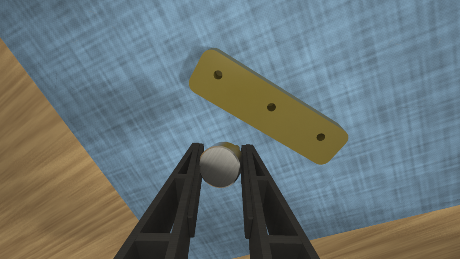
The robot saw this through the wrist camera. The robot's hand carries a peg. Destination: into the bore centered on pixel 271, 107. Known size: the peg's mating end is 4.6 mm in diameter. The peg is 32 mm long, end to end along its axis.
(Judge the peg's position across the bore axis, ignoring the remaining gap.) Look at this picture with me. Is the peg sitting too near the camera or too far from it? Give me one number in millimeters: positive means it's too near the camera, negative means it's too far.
-7 mm

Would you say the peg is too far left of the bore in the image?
Yes

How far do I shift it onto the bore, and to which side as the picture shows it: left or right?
21 mm to the right

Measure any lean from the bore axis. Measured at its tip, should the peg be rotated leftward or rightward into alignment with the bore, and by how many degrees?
Leftward, 7°

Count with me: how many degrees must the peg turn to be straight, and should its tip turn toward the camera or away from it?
17 degrees, toward the camera.
